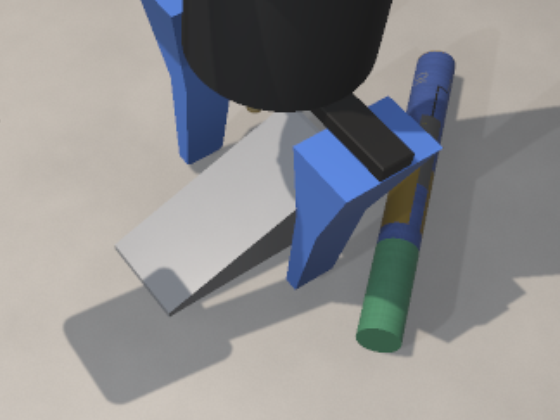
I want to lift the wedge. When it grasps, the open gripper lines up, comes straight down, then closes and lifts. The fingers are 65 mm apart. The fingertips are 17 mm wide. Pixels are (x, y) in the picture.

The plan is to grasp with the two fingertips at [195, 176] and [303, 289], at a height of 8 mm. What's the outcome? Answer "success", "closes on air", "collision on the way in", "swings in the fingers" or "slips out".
success
